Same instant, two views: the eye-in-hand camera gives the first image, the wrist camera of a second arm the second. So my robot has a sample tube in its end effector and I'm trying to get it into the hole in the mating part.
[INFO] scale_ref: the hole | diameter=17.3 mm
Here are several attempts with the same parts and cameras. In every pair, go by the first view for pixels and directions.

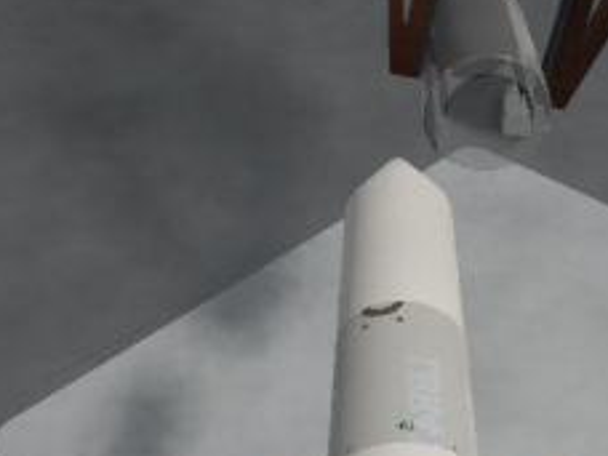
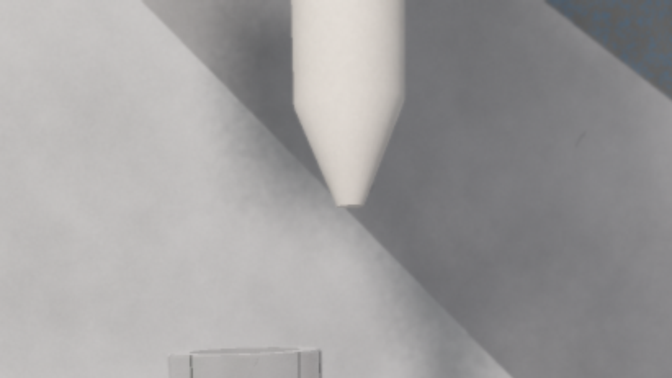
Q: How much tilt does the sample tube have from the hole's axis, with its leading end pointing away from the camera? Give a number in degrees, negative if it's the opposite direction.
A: 0.0
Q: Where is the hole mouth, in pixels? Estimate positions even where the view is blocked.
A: (487, 116)
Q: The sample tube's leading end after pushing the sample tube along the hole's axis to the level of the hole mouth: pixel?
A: (396, 110)

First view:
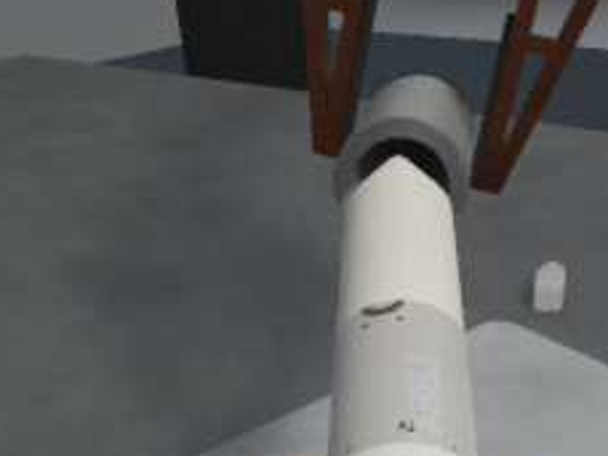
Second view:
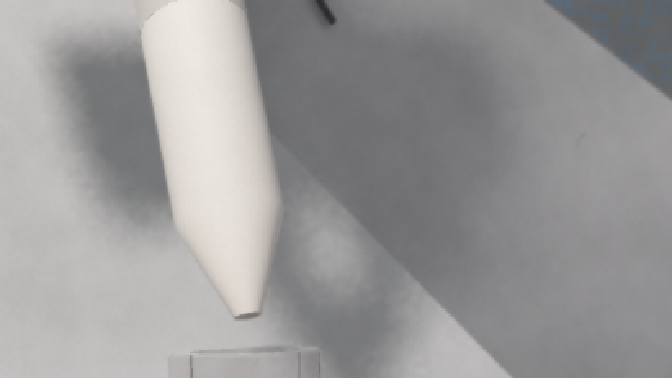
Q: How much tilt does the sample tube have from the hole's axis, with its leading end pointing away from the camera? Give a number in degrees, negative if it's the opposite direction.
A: -12.7
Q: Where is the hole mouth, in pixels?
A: (400, 185)
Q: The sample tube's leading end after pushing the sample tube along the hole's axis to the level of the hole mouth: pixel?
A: (400, 158)

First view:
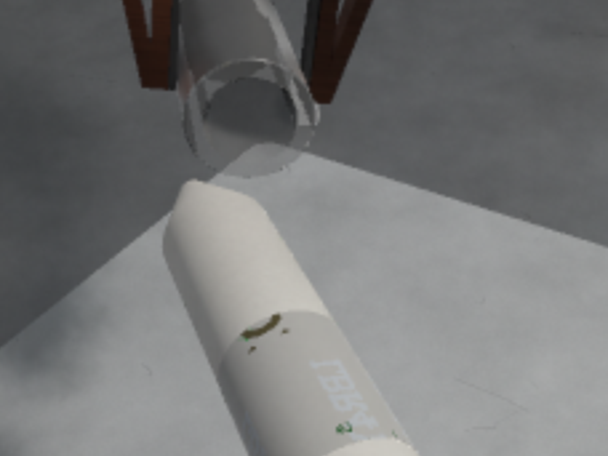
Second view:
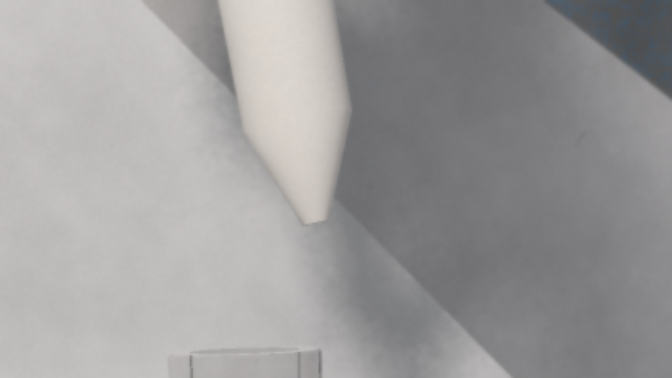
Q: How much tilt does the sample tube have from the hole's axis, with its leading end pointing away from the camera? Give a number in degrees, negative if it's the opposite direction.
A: 0.4
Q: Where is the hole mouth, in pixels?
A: (250, 121)
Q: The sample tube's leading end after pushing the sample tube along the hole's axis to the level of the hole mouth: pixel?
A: (183, 134)

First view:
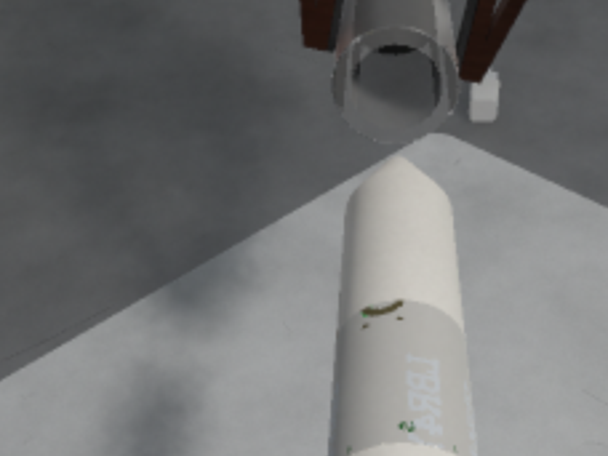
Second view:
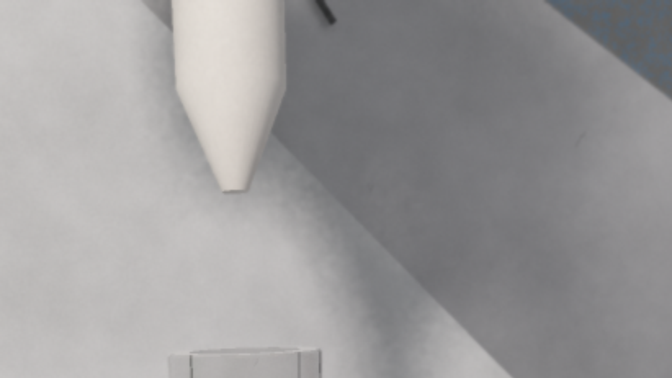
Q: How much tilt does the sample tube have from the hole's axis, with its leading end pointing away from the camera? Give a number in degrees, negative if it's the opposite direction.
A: 0.0
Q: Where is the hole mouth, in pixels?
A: (395, 88)
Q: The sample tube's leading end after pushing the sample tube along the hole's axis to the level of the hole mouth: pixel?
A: (396, 100)

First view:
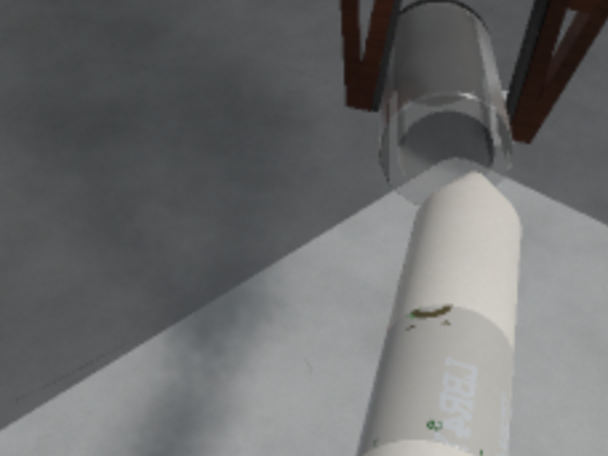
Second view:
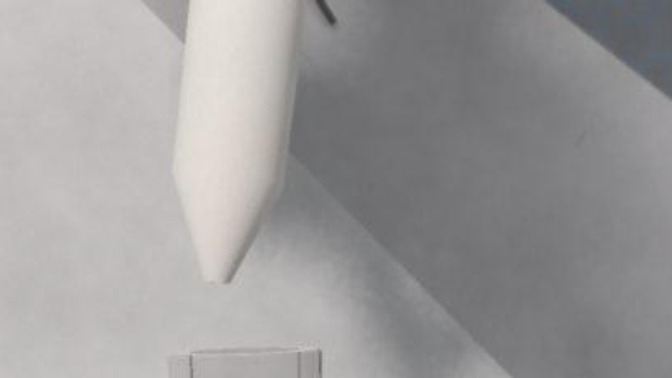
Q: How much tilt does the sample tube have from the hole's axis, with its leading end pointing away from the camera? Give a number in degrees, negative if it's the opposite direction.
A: 3.6
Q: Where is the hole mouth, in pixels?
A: (446, 154)
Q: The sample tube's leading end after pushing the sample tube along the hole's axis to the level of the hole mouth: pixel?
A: (469, 151)
